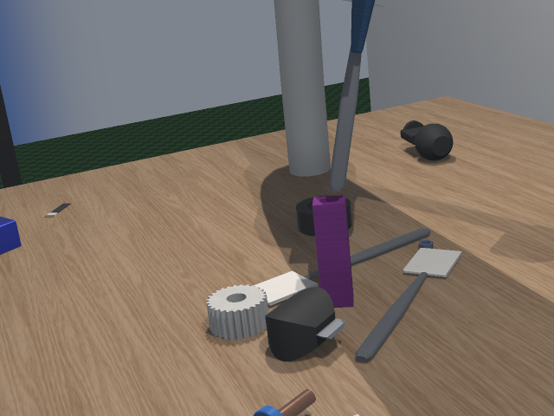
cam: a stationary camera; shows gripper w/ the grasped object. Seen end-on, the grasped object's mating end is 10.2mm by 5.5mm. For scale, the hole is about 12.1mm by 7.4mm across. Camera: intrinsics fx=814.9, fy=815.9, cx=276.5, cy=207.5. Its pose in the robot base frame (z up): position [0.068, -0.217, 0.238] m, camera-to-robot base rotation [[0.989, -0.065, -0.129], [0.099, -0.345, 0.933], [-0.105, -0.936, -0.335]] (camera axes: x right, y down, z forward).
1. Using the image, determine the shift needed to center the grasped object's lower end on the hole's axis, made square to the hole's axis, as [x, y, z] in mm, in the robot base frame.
[-4.8, -0.3, 0.0]
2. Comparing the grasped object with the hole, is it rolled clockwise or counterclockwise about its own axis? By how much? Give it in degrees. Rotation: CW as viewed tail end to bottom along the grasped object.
Unclear from this view: probably between 10 deg clockwise and 19 deg counterclockwise. A closer look or another angle would help.
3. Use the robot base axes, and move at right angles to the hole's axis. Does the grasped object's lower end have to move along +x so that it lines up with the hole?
No
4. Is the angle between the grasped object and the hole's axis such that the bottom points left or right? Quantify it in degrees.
Left, 13 deg
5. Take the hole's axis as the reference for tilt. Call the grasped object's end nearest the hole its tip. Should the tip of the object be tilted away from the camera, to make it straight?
Yes
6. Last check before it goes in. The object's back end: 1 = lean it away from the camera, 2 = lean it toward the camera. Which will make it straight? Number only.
2
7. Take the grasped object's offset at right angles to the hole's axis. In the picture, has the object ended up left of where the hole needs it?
No
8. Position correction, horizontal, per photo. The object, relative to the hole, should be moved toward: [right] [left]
Left
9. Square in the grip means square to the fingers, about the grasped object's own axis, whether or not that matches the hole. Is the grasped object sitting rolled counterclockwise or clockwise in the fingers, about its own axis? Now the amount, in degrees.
Unclear from this view: probably between 2 deg clockwise and 27 deg counterclockwise. I'd look again from closer, or from another side.
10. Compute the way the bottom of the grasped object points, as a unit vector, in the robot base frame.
[-0.21, -0.30, -0.93]
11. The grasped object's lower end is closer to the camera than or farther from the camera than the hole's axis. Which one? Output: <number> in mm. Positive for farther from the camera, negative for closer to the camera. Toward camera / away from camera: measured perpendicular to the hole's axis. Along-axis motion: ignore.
0.0
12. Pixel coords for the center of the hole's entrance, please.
(328, 200)
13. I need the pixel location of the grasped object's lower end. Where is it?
(335, 191)
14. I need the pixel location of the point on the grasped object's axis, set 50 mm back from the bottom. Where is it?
(347, 110)
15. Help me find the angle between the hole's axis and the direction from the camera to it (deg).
71 deg
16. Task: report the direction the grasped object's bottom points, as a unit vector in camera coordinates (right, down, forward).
[-0.14, 0.99, 0.06]
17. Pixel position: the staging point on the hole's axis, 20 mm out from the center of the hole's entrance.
(326, 169)
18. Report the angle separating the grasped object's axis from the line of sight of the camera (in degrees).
88 deg
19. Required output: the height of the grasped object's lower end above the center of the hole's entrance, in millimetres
5.5 mm
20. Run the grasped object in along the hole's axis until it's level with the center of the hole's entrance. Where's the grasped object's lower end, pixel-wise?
(336, 199)
